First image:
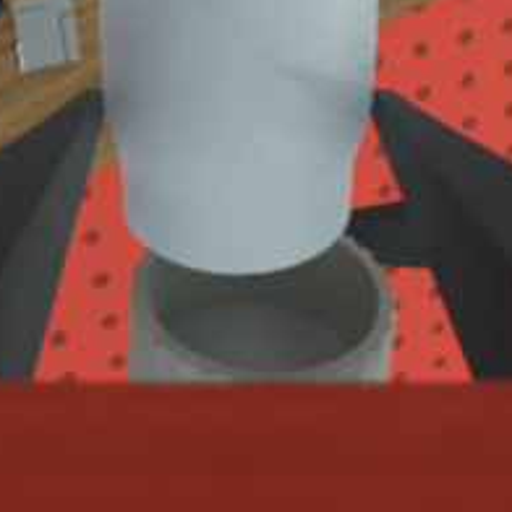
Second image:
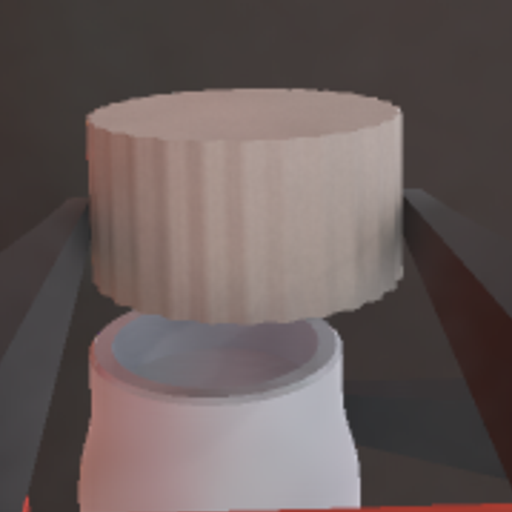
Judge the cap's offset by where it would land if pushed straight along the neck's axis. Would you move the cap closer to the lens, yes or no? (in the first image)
No
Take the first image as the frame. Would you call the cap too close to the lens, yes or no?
Yes
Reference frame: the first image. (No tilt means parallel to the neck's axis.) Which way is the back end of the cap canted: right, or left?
It's canted left.
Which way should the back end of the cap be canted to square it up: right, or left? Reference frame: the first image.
It should be canted right.
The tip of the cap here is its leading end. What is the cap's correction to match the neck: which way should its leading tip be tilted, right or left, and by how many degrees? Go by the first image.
Left, 2.5 degrees
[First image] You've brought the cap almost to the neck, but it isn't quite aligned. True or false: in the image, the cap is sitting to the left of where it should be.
False
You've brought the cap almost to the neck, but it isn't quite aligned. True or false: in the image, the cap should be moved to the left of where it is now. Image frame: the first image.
True
